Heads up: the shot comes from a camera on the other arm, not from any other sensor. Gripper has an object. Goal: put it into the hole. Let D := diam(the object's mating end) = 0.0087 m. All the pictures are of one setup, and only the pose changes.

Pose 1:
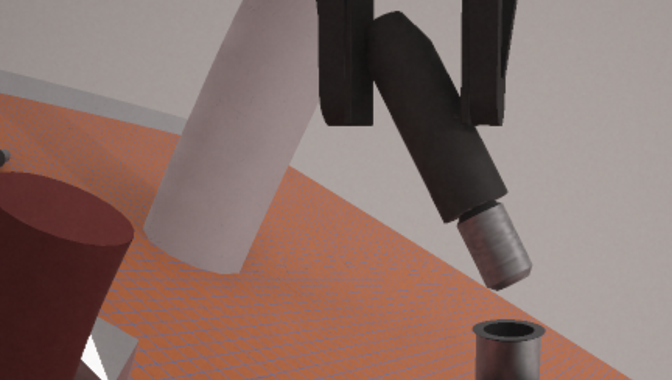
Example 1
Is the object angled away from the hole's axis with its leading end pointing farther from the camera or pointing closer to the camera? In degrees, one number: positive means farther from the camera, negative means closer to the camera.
-9
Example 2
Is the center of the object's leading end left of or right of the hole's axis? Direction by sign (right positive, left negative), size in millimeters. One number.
0.5
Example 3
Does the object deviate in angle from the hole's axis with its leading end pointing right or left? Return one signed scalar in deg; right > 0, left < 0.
27

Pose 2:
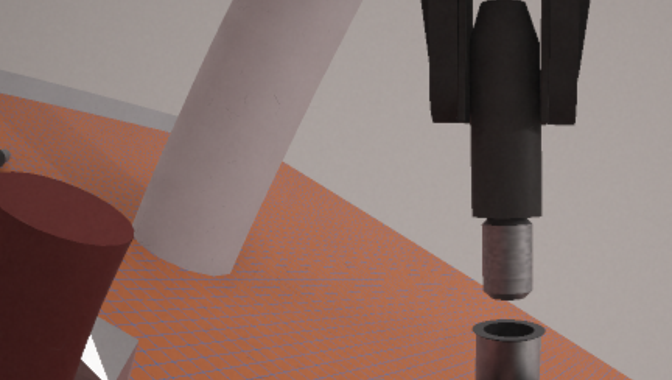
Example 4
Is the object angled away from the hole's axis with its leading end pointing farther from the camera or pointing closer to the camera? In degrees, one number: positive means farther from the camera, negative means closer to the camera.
-3
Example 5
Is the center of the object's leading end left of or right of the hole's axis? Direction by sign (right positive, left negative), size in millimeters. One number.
-0.3
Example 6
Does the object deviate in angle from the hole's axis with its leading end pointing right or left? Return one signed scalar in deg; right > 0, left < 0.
2

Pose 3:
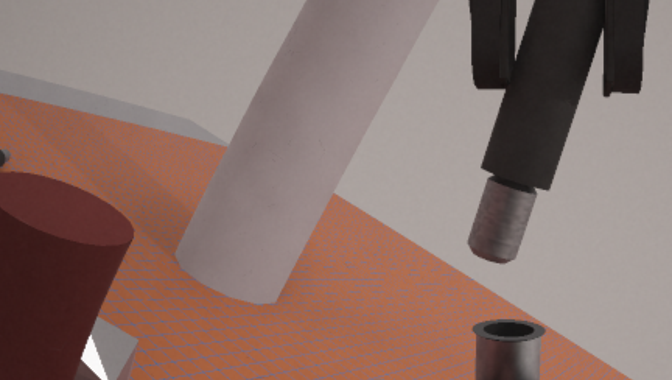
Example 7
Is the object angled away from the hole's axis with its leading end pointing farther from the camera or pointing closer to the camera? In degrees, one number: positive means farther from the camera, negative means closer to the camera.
2
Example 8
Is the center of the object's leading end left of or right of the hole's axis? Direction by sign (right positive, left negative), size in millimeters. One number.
-3.7
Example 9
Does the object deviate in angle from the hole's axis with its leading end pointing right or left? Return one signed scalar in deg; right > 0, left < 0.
-17

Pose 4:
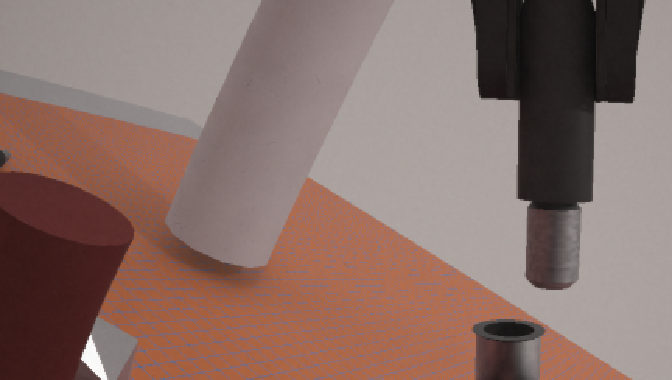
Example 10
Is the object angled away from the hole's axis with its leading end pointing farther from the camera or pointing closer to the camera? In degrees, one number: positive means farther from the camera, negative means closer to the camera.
0
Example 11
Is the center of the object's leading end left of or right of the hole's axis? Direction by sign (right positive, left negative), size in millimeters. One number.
6.9
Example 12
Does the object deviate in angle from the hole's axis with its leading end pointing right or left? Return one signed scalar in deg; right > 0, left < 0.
0

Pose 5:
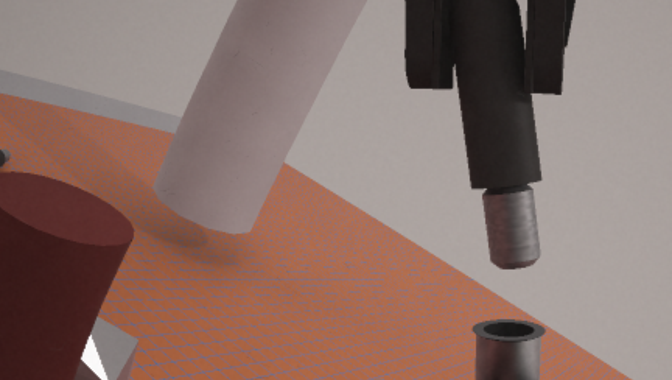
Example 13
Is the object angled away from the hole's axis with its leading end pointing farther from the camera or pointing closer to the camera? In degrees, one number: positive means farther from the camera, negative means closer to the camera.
0
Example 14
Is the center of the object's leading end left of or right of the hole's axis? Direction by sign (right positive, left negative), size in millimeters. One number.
1.0
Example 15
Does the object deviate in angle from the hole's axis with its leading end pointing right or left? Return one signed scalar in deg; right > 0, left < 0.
8

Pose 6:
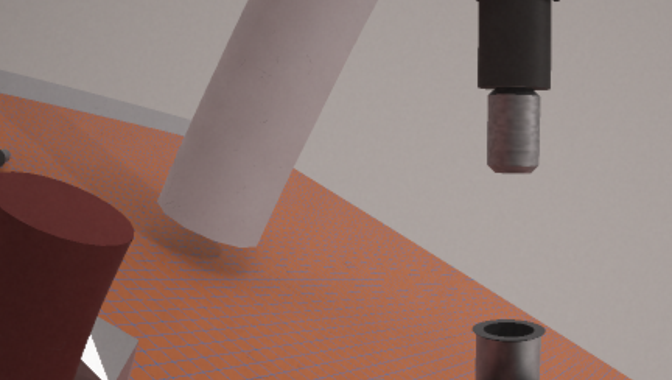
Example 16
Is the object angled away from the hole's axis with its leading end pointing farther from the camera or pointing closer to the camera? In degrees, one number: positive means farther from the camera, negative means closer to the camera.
0
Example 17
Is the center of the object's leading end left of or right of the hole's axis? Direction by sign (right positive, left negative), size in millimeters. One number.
0.0
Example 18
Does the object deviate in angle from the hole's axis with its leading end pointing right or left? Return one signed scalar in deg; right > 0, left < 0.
0

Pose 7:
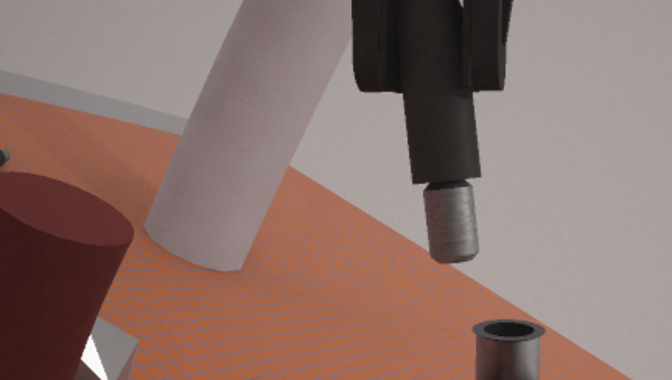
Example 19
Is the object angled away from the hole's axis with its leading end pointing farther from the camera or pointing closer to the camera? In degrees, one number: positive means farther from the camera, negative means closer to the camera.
-4
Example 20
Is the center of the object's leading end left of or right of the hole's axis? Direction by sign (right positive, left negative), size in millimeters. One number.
-9.5
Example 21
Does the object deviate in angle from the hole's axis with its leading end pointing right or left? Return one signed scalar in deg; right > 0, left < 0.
7

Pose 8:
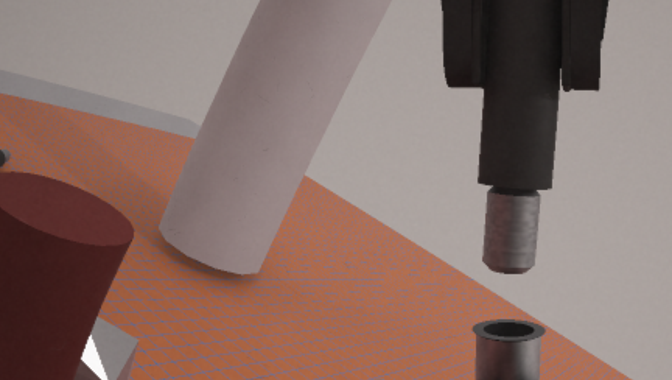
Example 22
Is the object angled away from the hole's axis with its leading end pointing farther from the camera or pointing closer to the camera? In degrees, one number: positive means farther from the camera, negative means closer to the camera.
0
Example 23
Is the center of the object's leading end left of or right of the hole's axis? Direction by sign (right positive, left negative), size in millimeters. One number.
-0.4
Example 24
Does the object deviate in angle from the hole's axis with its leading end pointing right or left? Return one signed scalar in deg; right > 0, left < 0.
-3
